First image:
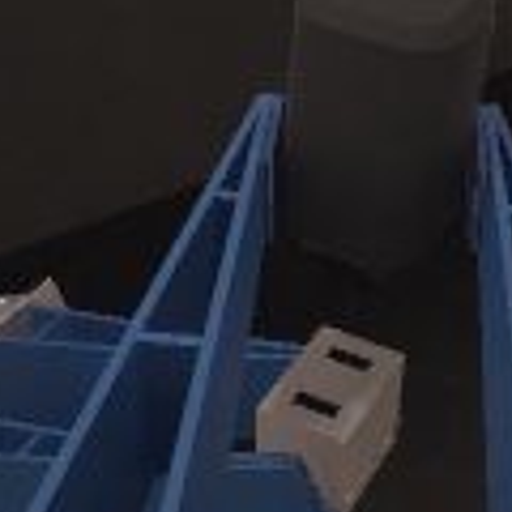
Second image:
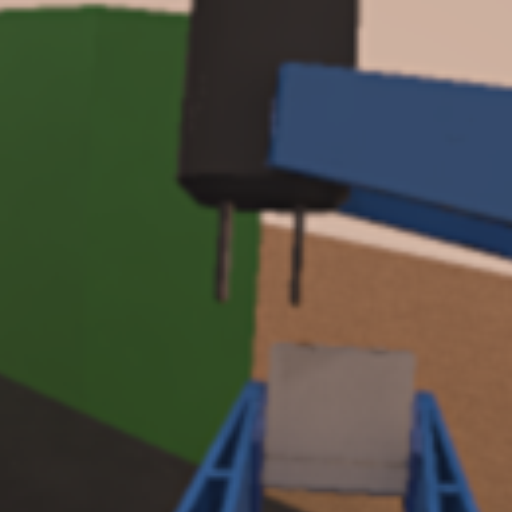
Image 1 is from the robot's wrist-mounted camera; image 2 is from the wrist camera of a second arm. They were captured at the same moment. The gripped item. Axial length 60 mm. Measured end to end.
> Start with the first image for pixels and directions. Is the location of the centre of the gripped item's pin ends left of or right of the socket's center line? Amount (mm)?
Right, 2.6 mm
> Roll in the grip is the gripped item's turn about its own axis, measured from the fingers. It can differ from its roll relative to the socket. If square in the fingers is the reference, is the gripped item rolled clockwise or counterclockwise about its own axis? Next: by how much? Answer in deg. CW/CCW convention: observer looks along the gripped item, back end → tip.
Clockwise, 24 deg
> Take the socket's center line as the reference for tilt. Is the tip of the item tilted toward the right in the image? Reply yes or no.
no
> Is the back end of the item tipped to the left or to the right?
right
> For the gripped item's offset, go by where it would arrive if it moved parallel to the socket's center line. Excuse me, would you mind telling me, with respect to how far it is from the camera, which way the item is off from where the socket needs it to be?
Too far from the camera
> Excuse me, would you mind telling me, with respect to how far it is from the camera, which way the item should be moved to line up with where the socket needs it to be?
Nearer the camera
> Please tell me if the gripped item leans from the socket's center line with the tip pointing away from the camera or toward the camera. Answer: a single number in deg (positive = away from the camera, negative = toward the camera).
1
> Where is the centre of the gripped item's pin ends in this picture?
[355, 295]
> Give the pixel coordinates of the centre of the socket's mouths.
[333, 381]
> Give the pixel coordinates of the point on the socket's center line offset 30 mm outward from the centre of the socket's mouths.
[343, 241]
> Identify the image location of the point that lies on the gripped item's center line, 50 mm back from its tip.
[392, 45]
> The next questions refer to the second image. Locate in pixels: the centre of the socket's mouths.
[343, 348]
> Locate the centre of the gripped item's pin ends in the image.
[257, 303]
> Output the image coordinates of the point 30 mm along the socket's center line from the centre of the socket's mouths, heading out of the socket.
[353, 175]
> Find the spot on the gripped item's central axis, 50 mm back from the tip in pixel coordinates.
[275, 22]
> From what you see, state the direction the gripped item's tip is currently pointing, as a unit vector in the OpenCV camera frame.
[-0.06, 1.00, -0.03]
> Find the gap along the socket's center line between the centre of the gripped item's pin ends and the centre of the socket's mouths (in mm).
6.9 mm
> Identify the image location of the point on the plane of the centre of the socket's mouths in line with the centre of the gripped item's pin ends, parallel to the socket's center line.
[254, 343]
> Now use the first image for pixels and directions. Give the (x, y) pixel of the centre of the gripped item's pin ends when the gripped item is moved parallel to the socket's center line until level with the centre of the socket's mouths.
[352, 324]
